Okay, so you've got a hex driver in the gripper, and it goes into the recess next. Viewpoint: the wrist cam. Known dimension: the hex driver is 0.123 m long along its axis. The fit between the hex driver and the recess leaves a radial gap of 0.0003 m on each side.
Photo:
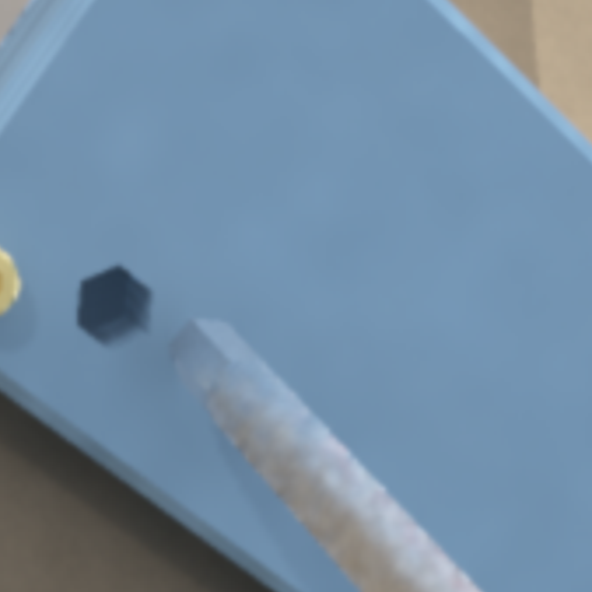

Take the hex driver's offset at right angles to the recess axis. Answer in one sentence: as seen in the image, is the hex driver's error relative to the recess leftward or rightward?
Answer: Its error is rightward.

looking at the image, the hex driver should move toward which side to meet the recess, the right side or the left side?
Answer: the left side

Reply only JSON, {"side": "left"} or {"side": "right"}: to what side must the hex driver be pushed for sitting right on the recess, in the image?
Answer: {"side": "left"}

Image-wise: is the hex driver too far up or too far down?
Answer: Too far down

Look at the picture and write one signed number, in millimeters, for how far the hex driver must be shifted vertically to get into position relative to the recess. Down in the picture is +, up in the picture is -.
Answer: -2.9 mm

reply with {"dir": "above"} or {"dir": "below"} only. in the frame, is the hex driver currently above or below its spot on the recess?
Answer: {"dir": "below"}

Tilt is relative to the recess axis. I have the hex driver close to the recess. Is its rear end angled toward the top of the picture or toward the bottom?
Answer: Bottom

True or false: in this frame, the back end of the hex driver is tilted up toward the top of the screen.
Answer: False
